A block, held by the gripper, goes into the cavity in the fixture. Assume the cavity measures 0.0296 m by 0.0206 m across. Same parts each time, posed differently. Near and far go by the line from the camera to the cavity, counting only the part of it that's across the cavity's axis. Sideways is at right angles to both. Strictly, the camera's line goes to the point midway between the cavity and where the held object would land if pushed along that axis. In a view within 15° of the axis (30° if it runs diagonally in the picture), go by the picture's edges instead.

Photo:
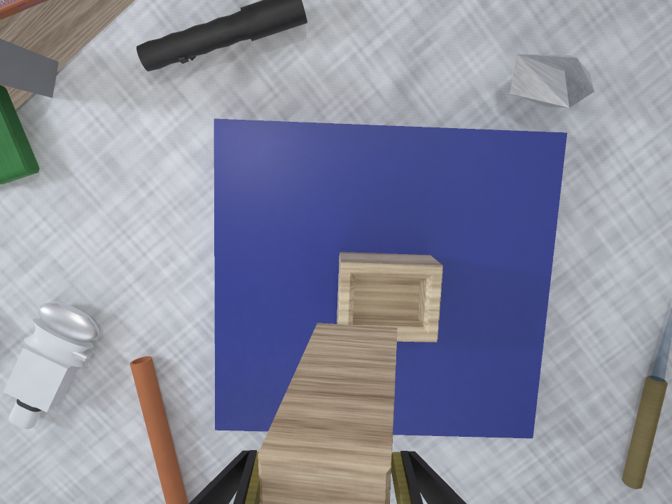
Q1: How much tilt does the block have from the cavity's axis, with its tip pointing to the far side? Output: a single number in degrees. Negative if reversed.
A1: -2

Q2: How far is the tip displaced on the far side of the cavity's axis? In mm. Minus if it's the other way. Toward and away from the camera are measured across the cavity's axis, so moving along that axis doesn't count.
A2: +3

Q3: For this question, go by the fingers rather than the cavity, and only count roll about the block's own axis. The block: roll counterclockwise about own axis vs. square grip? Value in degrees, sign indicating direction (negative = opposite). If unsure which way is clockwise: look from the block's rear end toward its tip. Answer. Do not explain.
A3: 0

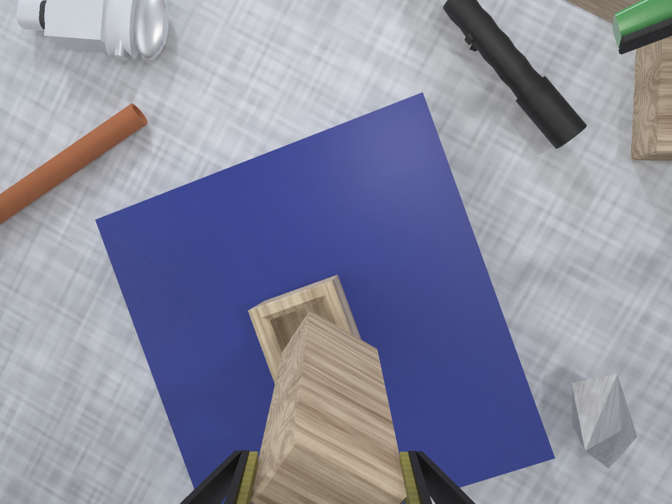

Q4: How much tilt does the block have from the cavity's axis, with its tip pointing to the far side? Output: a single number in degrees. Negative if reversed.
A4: -8

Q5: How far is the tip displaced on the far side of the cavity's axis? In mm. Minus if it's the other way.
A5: -5

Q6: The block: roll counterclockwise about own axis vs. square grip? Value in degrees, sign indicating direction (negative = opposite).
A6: -31

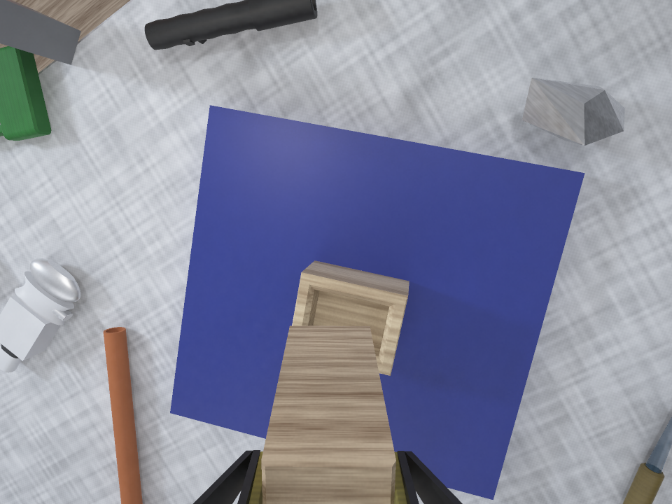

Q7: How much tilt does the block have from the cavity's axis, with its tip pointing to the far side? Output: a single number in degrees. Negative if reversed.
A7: 0

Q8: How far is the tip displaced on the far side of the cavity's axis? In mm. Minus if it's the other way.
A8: +4

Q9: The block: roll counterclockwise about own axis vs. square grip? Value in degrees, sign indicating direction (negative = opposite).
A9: 0

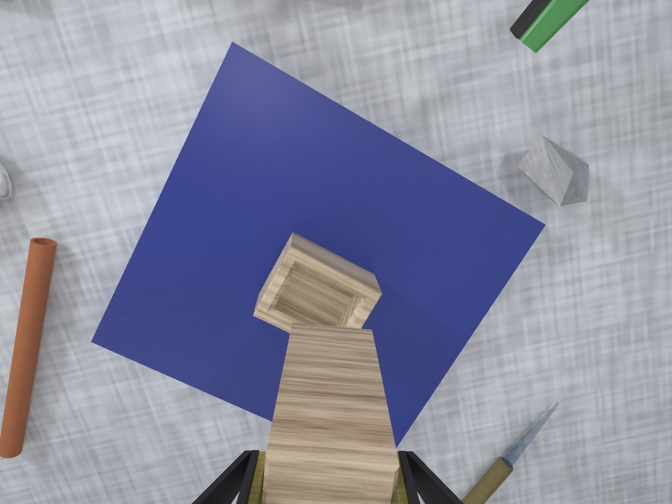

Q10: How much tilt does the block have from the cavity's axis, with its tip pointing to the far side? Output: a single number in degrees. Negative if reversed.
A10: +2

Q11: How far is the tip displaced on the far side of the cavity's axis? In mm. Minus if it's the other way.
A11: +6

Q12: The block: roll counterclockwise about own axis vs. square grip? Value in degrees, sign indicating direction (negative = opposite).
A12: -5

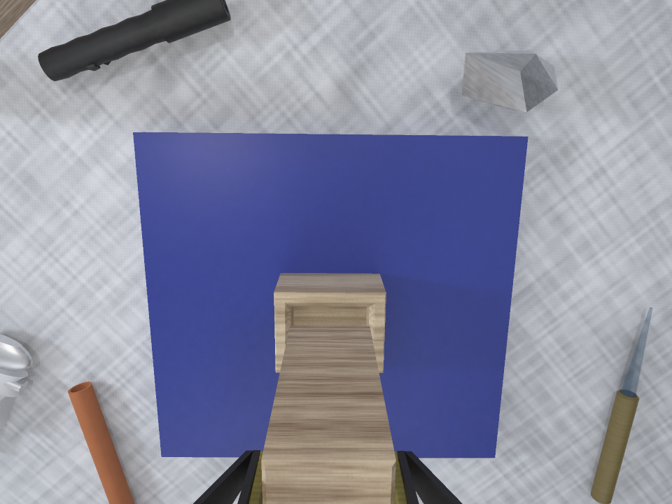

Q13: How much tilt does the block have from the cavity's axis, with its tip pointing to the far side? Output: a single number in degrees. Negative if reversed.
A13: 0

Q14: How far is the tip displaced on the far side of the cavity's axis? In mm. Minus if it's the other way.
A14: 0

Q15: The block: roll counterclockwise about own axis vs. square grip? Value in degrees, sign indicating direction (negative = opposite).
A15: 0

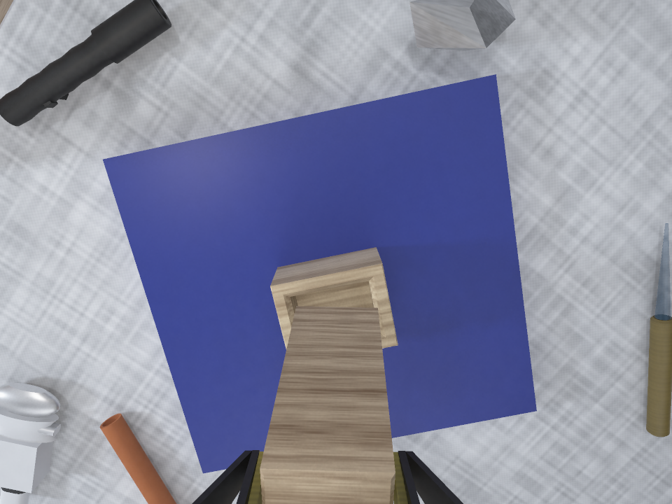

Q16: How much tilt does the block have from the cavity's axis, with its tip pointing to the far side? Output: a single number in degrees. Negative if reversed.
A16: -7

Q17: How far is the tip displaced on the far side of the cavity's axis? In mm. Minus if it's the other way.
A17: 0

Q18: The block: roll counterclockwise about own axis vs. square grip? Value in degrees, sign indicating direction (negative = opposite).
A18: 0

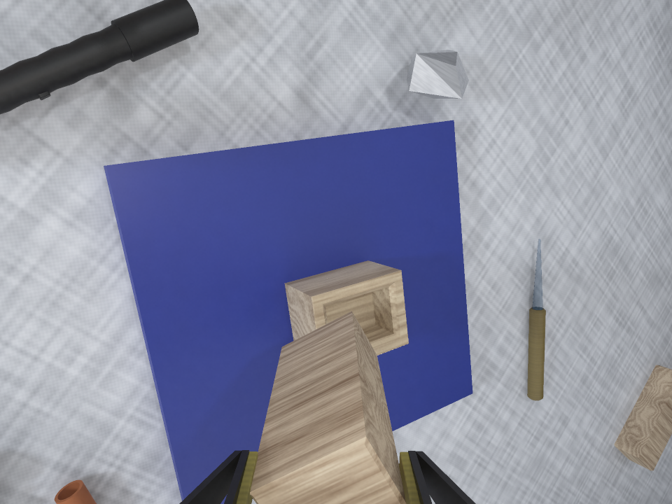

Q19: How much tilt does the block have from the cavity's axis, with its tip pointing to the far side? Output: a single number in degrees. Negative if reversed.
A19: +21

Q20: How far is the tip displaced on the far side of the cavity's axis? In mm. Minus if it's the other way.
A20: -18

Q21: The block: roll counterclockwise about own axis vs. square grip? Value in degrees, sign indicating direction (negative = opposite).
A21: +29

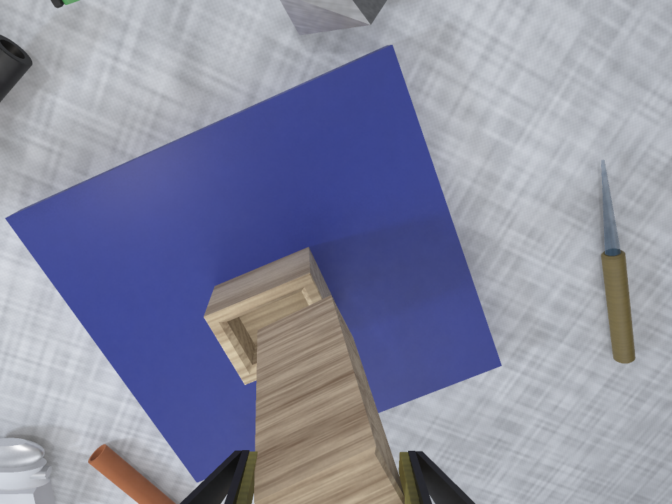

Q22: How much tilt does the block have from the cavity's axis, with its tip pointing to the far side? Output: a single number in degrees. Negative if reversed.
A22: +1

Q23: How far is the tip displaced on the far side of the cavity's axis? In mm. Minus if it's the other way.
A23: -6

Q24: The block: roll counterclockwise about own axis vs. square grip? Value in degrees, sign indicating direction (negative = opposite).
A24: +25
